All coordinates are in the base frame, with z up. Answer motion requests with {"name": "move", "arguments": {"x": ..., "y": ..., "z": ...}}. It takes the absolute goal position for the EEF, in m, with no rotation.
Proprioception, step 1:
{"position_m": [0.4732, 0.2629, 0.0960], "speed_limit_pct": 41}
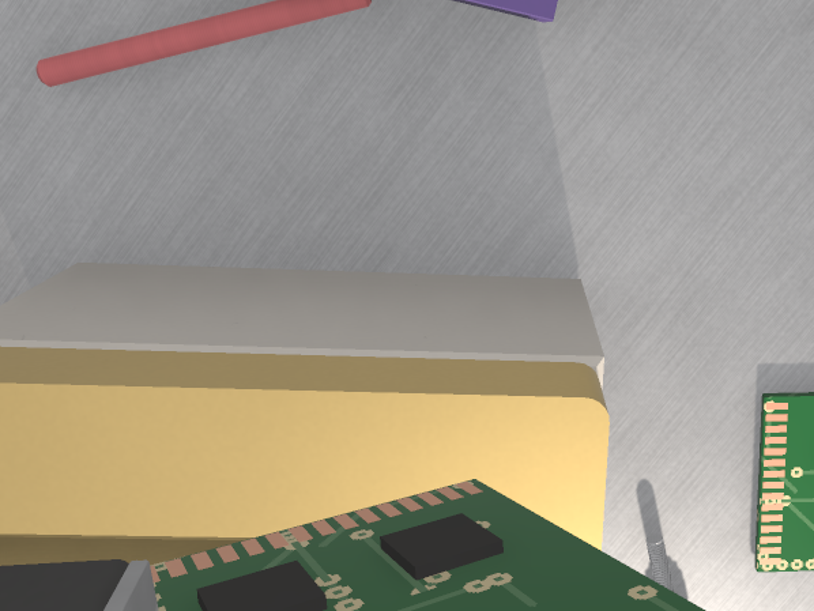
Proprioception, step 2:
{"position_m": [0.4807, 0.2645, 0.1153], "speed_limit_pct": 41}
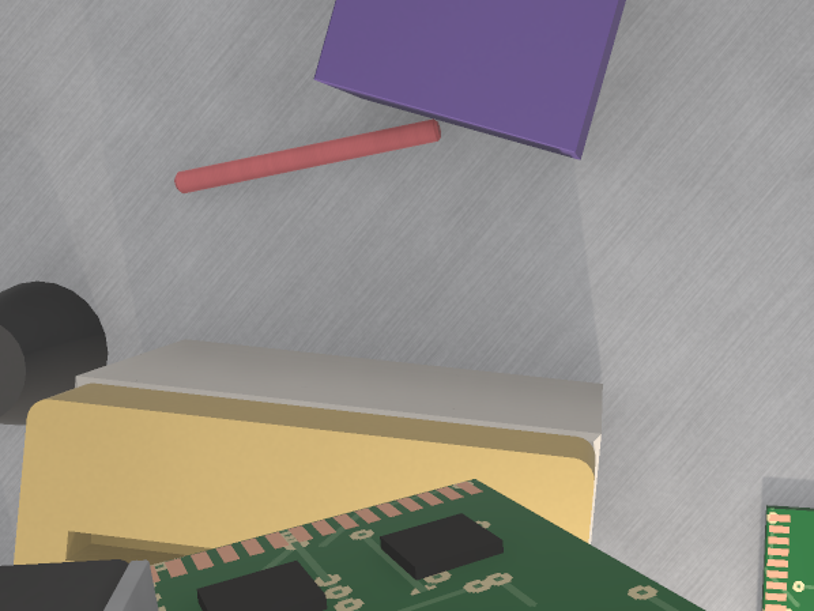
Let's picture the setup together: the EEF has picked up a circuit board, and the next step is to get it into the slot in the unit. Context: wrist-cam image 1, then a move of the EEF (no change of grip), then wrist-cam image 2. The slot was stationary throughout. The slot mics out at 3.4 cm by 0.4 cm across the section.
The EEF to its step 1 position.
{"name": "move", "arguments": {"x": 0.4732, "y": 0.2629, "z": 0.0960}}
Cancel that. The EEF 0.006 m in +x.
{"name": "move", "arguments": {"x": 0.4867, "y": 0.2645, "z": 0.1153}}
